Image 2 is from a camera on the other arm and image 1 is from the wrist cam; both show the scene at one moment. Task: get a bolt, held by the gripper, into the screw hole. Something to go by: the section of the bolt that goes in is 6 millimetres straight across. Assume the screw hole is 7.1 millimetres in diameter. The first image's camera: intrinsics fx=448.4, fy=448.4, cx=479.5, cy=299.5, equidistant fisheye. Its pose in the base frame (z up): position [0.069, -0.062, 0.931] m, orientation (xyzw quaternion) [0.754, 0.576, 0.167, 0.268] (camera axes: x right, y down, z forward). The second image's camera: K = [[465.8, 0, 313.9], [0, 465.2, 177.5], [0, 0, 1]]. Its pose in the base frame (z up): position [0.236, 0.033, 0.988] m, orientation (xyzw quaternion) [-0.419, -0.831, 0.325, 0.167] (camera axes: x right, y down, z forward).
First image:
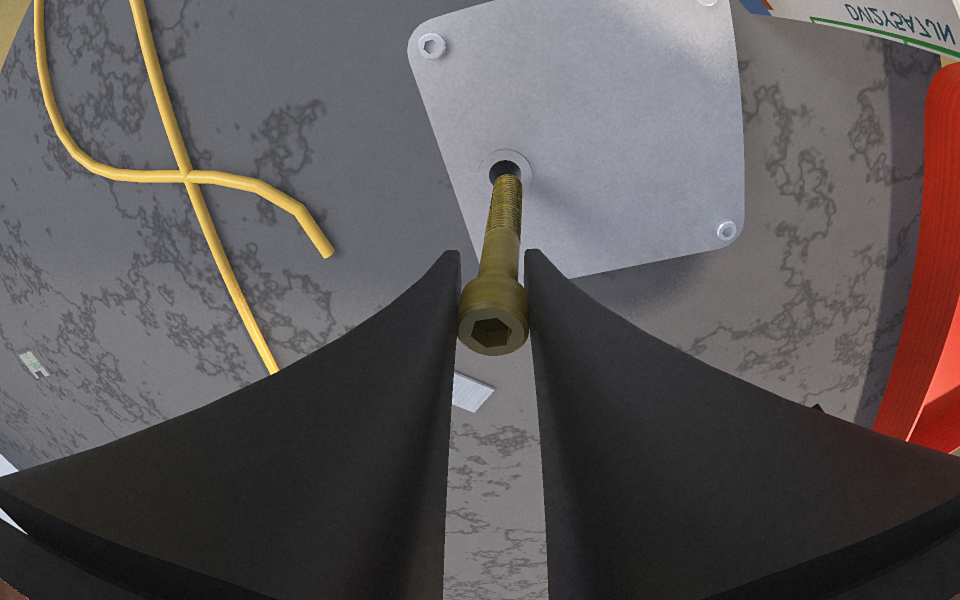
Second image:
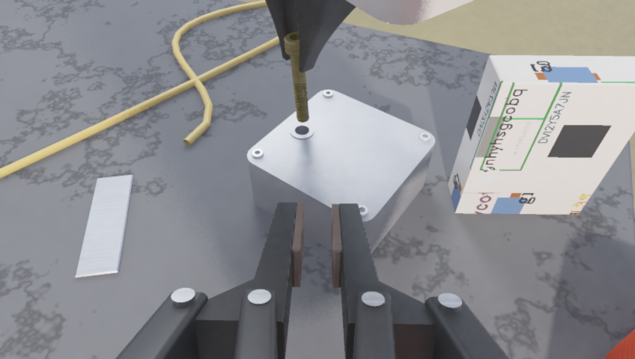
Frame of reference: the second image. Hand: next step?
Swing the bolt's back end 3 degrees right, pivoting on its tip. Shift the bolt 1 mm left. Then guide it straight in.
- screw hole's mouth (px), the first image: (505, 175)
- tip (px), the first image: (508, 187)
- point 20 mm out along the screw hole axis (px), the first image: (504, 215)
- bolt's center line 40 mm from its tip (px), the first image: (492, 320)
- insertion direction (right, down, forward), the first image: [0.06, -0.60, 0.80]
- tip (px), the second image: (303, 118)
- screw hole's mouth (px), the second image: (302, 130)
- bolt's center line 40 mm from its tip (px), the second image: (295, 42)
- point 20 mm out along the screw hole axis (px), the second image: (301, 96)
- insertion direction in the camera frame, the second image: [0.00, 0.68, 0.73]
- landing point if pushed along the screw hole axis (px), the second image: (303, 130)
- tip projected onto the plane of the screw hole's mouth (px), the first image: (508, 174)

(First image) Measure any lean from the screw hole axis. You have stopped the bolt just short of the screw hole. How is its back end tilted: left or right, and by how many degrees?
Left, 3°
